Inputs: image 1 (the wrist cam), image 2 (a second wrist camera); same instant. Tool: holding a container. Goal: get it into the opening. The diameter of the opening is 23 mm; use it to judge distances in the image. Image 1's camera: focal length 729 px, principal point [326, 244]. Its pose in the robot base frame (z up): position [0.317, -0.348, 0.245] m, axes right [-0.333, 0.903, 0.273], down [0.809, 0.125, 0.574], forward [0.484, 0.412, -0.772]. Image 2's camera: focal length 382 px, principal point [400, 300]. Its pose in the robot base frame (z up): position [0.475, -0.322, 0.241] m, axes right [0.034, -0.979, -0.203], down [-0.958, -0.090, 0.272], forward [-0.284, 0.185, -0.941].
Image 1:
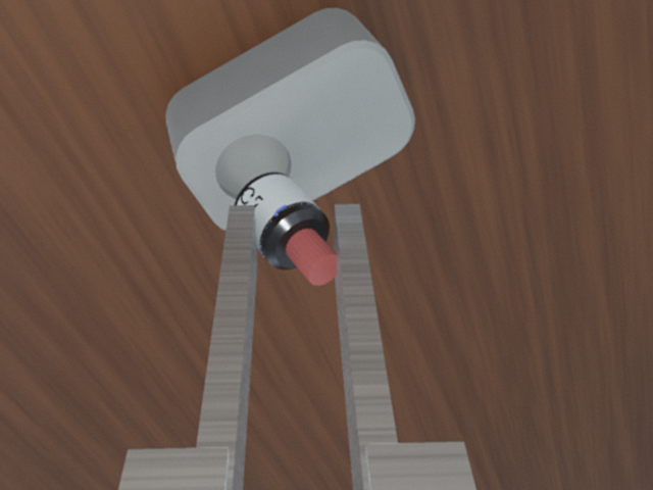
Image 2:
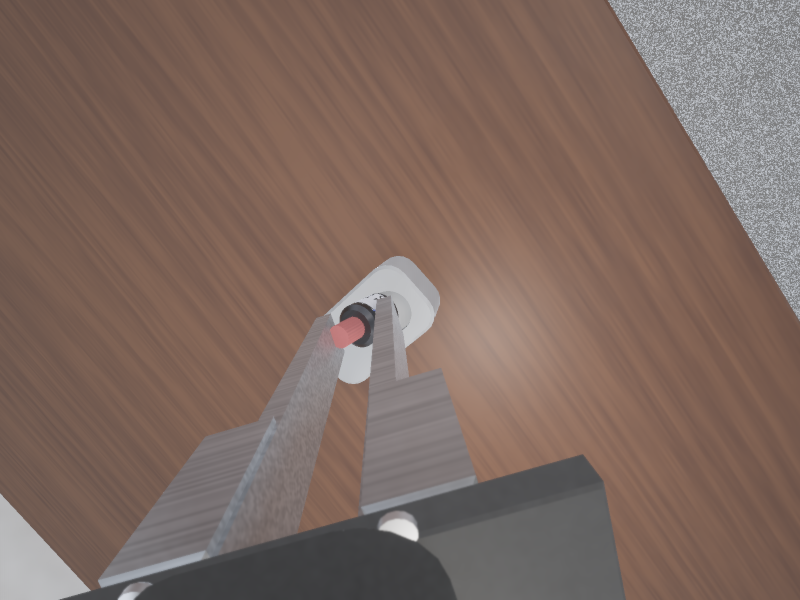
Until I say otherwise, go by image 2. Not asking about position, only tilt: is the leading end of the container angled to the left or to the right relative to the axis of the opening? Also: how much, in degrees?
16° right
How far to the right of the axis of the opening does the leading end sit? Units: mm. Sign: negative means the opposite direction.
-1
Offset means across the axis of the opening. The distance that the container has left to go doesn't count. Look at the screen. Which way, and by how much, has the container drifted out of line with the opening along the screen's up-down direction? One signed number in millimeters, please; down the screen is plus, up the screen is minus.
-4 mm
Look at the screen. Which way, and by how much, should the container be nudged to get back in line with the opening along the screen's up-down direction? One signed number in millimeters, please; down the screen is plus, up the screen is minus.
+4 mm
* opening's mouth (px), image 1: [253, 169]
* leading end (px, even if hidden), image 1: [261, 198]
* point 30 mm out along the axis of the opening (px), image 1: [275, 224]
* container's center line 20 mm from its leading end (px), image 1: [295, 236]
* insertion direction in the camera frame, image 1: [-0.27, -0.57, 0.77]
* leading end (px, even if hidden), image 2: [382, 312]
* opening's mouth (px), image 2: [389, 312]
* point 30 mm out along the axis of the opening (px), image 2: [374, 333]
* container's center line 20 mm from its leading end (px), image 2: [359, 325]
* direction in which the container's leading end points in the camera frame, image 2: [0.47, -0.26, 0.84]
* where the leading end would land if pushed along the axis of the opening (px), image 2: [387, 305]
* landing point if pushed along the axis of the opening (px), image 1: [254, 179]
